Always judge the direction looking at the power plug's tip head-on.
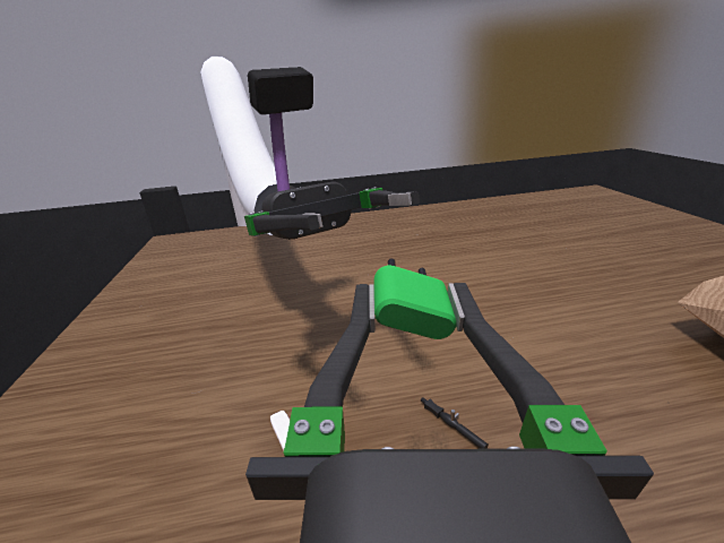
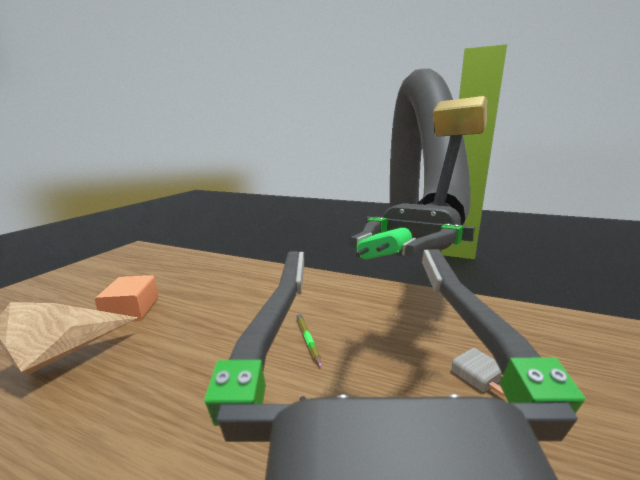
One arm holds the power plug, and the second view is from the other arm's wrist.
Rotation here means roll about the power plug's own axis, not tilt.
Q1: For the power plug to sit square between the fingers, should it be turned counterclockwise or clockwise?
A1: clockwise
